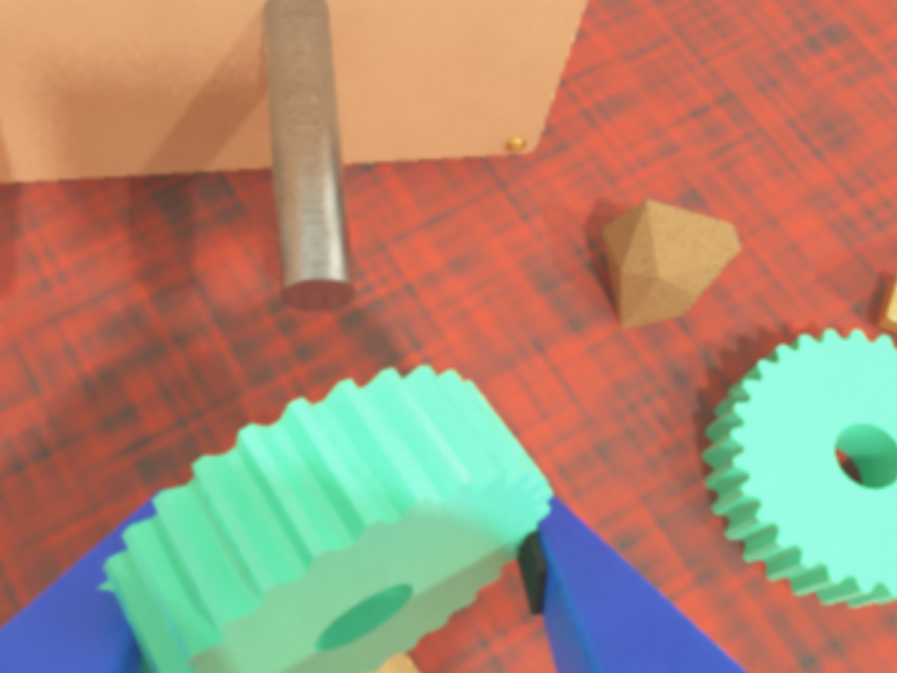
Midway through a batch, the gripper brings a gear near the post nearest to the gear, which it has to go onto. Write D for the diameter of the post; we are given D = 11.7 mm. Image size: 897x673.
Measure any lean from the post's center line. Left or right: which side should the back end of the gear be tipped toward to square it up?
Left

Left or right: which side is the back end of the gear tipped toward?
Right

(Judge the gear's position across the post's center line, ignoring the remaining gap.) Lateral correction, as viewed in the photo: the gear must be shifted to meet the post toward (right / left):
Right

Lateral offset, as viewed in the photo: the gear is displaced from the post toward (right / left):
Left

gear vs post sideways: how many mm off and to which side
4 mm, left

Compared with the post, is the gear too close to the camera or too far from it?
Too close

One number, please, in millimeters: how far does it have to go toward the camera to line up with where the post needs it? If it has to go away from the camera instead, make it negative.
-18 mm

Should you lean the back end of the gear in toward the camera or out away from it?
away
